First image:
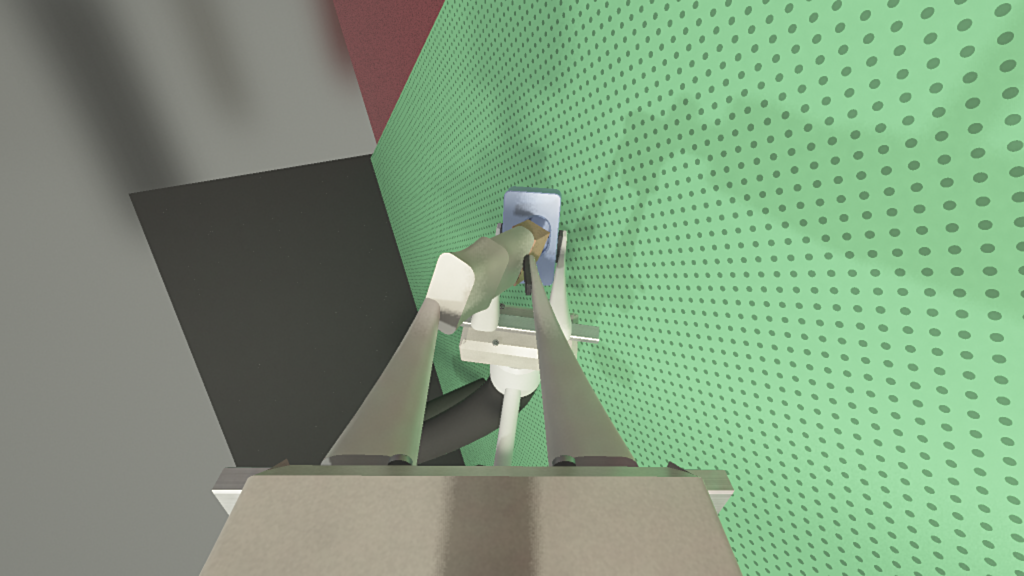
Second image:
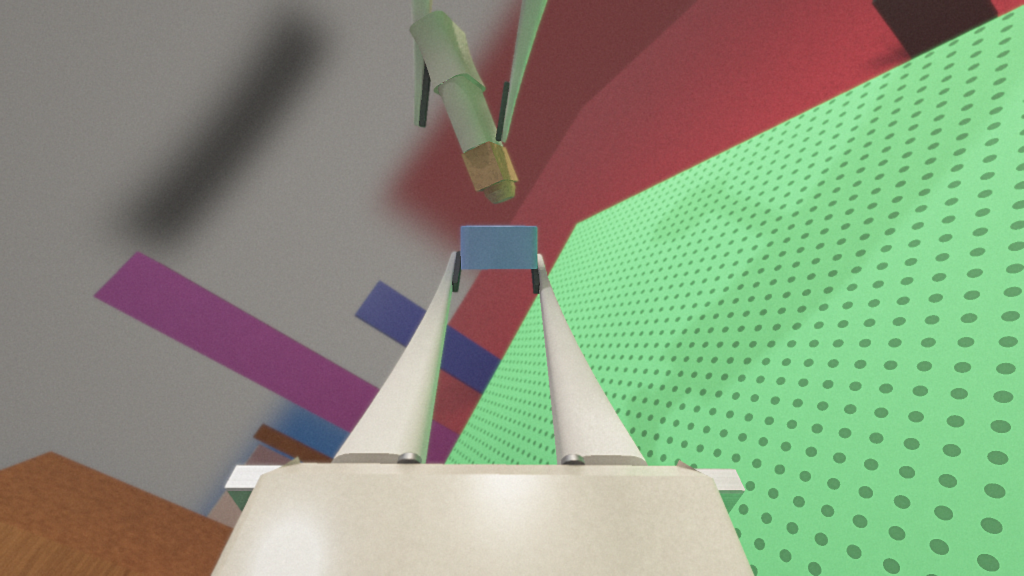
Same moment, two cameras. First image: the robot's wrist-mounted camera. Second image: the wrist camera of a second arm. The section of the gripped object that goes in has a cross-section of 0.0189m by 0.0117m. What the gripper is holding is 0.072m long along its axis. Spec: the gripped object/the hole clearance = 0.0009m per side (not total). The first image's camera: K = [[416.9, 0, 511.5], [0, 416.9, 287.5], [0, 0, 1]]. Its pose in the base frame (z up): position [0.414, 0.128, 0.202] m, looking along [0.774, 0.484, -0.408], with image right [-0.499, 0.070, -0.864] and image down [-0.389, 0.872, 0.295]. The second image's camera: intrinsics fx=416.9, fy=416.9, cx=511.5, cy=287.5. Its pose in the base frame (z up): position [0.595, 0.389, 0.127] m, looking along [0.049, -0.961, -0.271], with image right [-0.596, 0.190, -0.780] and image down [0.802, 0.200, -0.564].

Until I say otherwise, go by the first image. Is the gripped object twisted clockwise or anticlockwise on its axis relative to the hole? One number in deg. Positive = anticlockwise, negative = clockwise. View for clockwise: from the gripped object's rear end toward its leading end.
-21.1
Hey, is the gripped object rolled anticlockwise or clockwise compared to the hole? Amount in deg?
Clockwise, 21.1 degrees
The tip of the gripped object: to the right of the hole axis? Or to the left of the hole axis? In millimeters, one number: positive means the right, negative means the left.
0
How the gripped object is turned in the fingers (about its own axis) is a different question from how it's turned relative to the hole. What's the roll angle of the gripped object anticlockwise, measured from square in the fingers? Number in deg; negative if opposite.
-20.7
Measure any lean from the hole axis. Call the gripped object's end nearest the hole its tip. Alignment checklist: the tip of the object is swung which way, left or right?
right
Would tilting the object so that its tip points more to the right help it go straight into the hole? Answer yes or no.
no
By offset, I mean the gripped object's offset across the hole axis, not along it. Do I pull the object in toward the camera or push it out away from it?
Pull it in toward the camera, 1 mm.
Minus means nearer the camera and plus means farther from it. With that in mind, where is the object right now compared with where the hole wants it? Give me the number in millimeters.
+1 mm
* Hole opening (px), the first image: (535, 236)
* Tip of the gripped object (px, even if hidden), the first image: (534, 245)
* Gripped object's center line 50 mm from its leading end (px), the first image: (480, 276)
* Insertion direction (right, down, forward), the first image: [0.12, -0.37, 0.92]
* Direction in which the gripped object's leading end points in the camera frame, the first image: [0.47, -0.33, 0.82]
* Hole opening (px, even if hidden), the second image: (503, 230)
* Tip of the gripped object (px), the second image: (504, 200)
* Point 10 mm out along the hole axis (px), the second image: (503, 207)
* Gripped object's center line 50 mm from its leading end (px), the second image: (459, 86)
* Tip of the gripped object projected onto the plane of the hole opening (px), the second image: (504, 230)
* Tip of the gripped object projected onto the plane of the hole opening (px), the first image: (536, 238)
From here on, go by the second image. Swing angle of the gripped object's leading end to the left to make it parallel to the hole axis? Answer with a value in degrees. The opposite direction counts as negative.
21.2
